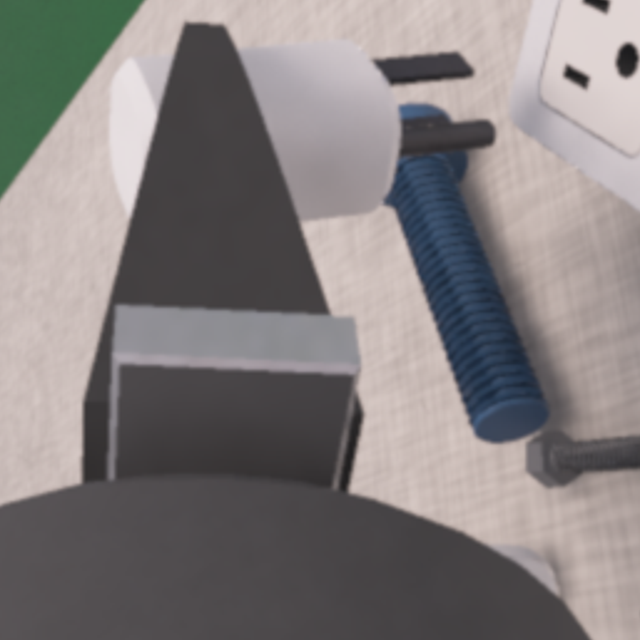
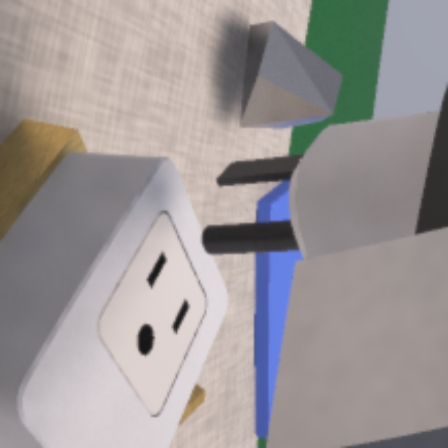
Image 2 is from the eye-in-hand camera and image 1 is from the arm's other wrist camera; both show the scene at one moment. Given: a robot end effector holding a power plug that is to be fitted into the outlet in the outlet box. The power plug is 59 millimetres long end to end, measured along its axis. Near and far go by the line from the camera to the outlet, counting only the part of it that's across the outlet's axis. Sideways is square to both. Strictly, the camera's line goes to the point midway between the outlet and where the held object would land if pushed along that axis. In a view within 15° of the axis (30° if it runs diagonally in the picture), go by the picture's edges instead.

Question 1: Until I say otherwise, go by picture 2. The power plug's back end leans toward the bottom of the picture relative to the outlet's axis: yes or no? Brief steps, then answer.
Leading end at [223, 221]
30 mm back along its center line: [391, 208]
If it were straight, that would be at [398, 230]
The difference has a component of 20.4 px toward the top of the picture
At about 6.46 px/mm, that's 20.4 / 6.46 = 3.2 mm
Its back end leans asin(3.2 / 30) = 6° that way, so its leading end points toward the bottom of the picture
Final answer: No
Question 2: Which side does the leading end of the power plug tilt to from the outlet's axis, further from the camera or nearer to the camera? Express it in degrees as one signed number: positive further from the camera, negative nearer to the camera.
6
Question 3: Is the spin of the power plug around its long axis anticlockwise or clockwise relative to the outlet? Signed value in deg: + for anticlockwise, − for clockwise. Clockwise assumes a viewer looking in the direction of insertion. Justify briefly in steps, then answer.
Across its leading end, its midline runs from [208, 184] to [237, 257]
Matched to the outlet, that would run from [205, 189] to [240, 252]
So it's rolled about 13° clockwise
Final answer: -13
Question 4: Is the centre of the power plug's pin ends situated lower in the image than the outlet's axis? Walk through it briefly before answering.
Leading end at [223, 221], outlet at [158, 314]
Gap along the axis ≈ 14.3 mm
Pushed straight in, it lands at [150, 215]
Its miss has a component of 97.2 px toward the top of the picture
Scale that way ≈ 5.66 px/mm
Offset = 97.2 / 5.66 = 17.2 mm
Final answer: No
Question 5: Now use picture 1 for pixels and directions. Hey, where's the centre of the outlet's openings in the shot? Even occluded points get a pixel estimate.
[604, 49]
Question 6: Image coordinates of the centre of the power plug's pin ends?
[474, 112]
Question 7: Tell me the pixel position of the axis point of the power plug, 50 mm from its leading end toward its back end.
[181, 144]
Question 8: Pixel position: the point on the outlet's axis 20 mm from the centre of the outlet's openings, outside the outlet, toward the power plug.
[494, 41]
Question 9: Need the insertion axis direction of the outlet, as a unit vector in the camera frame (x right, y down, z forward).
[0.95, 0.04, 0.32]
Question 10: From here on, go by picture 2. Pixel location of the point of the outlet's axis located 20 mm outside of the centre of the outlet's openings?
[260, 327]
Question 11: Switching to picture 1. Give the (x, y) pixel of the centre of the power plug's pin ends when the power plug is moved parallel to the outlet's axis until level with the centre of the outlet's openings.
[548, 116]
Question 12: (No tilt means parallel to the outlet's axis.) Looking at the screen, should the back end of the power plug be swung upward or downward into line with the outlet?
upward
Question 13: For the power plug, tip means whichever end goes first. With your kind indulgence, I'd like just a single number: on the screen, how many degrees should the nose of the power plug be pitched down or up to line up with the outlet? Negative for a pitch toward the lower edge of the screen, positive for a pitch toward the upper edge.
-8°
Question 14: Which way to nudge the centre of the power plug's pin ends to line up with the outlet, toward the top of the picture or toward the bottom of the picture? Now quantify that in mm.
Up, 11.5 mm
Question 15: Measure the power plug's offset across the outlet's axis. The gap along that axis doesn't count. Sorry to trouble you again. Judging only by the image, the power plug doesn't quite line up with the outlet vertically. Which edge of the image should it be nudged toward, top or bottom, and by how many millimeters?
Top, 11.5 mm
